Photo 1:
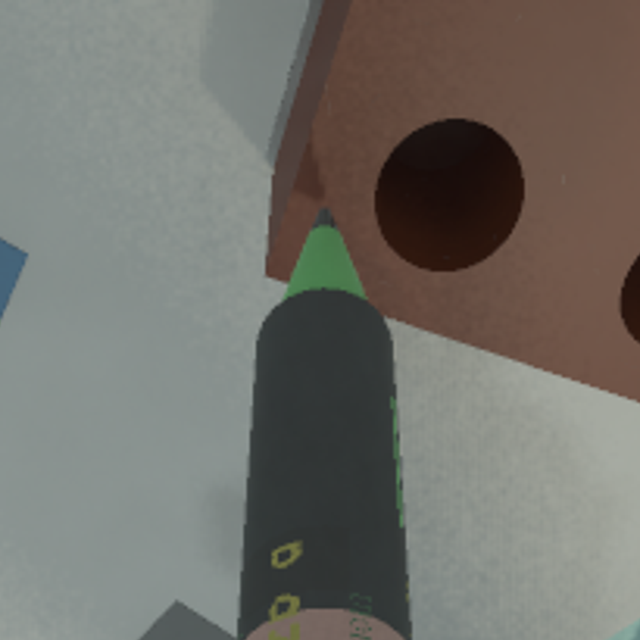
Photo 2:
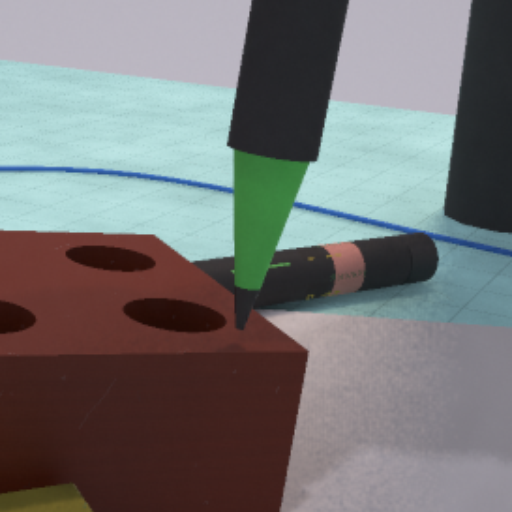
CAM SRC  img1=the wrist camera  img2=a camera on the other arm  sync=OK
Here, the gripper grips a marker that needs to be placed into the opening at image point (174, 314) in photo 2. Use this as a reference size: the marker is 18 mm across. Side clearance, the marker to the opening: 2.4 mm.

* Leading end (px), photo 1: (324, 212)
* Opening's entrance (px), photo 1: (449, 199)
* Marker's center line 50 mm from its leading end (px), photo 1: (324, 416)
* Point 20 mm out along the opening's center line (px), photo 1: (459, 263)
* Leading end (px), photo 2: (239, 328)
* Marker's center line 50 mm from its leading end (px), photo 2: (285, 82)
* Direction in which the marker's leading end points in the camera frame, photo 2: [-0.15, 0.94, 0.30]
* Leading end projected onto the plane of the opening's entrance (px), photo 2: (237, 342)
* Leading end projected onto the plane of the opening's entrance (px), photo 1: (324, 203)
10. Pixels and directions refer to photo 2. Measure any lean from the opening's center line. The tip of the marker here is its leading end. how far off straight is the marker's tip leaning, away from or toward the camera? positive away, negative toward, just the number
-2°
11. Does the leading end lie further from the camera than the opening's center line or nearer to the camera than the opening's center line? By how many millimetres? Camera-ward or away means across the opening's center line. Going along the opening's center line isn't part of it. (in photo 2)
Nearer, 13 mm
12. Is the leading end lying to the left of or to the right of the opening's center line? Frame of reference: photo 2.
Right
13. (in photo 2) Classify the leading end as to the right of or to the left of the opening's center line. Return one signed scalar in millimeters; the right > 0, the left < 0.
14
